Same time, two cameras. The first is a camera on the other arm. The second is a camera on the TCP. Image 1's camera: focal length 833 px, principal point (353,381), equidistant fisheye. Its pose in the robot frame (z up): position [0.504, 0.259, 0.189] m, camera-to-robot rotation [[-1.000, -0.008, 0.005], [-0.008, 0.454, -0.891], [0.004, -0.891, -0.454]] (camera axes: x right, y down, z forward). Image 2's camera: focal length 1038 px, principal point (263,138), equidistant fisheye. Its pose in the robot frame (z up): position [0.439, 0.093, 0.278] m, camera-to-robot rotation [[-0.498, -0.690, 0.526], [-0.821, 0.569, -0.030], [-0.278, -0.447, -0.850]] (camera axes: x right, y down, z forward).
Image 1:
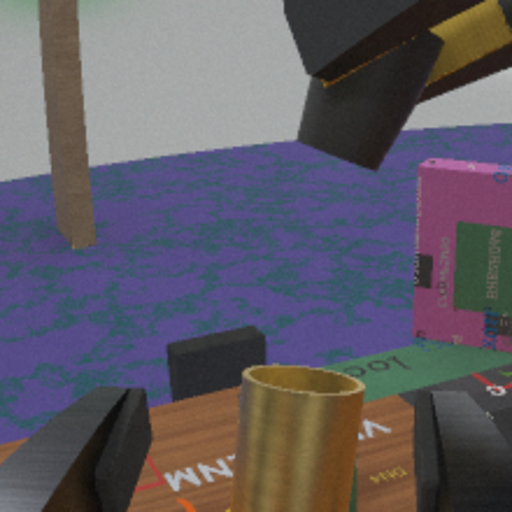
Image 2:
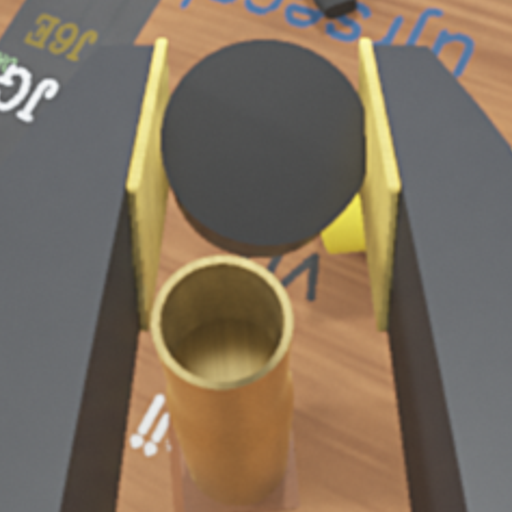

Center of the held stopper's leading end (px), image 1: (336,155)
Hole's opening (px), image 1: (304,378)
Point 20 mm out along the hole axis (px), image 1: (316,279)
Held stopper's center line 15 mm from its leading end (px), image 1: (364,86)
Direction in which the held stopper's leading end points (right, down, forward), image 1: [-0.37, 0.89, 0.27]
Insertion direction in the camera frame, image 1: [-0.13, 0.97, 0.21]
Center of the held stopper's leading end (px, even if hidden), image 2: (253,194)
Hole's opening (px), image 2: (222,321)
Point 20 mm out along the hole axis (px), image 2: (217,278)
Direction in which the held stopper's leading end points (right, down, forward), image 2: [-0.06, 0.25, 0.97]
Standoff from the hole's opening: 44.7 mm
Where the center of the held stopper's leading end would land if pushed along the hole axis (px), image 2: (255,307)
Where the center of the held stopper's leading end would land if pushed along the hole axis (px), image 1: (309,373)

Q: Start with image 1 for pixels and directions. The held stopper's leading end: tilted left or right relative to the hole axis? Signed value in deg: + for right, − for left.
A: -14

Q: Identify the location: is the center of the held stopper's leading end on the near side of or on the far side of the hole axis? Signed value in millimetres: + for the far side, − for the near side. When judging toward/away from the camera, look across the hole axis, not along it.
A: 6.2

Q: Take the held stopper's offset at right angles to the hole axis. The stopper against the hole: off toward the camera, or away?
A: away

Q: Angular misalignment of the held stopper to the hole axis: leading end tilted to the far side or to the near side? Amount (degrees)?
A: 5 degrees to the far side
